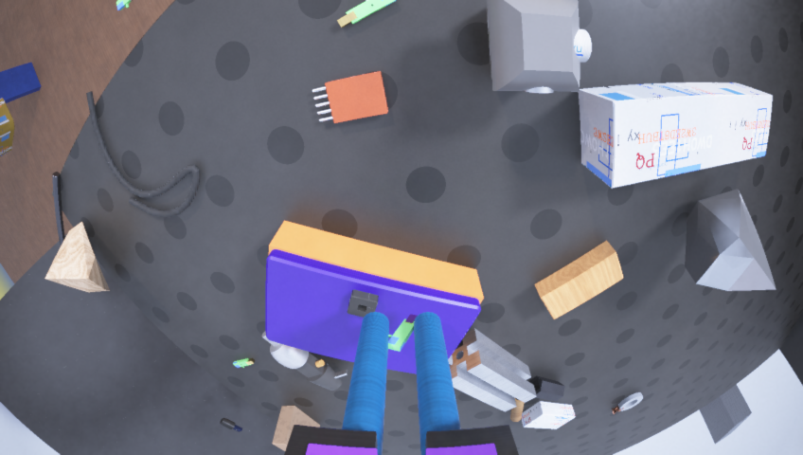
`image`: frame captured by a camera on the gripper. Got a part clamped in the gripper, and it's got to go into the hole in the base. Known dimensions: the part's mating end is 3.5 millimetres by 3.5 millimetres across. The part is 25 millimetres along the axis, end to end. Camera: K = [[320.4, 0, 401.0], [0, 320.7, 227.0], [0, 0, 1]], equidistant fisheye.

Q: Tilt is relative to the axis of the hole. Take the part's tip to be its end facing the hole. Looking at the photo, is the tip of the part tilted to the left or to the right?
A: To the right.
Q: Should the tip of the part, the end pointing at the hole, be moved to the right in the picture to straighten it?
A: No
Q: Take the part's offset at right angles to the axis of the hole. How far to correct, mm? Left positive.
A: 24.8 mm
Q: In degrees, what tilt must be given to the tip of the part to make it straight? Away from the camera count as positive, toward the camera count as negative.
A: -15°
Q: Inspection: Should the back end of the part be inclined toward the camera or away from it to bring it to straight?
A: The back end should be inclined 15° away from the camera.
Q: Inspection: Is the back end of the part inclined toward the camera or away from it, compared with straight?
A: The back end is inclined 15° toward the camera.
